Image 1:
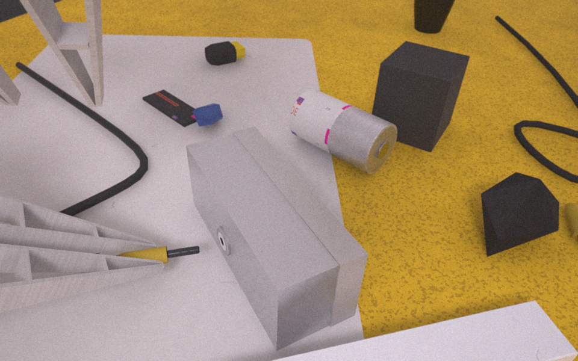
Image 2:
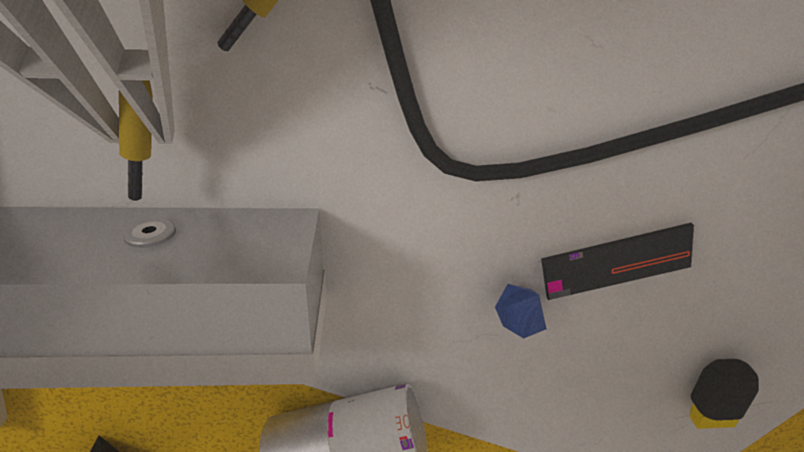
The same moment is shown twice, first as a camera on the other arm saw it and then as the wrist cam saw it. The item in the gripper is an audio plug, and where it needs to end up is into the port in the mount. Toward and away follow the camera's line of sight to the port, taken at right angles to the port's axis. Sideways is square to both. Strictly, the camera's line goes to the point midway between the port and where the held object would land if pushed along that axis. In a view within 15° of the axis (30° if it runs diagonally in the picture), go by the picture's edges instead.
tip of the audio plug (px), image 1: [199, 249]
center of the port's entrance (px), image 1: [222, 241]
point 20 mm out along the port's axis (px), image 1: [179, 256]
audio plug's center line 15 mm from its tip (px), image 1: [164, 254]
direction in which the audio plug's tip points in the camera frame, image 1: [0.97, -0.12, 0.22]
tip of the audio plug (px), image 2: [135, 198]
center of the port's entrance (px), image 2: [149, 229]
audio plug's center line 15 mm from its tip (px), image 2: [135, 150]
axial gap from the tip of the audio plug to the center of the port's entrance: 1.11 cm
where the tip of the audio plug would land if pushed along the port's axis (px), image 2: [144, 231]
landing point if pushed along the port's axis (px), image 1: [222, 241]
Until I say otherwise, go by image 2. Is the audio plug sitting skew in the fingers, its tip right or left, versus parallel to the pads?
left
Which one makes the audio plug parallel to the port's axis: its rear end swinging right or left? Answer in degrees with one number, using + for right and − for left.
-13
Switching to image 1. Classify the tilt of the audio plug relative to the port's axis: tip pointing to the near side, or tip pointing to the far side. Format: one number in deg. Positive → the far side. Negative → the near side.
-9
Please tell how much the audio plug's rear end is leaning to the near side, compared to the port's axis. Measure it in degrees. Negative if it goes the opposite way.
-9
